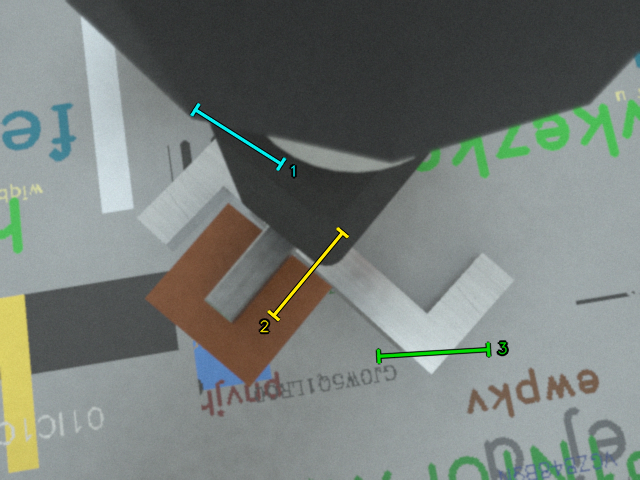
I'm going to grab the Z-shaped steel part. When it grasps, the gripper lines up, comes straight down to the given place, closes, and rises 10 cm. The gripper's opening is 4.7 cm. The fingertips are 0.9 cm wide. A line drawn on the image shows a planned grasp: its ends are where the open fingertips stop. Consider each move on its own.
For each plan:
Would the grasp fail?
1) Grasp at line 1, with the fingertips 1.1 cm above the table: Yes
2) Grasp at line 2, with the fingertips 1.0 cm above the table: No
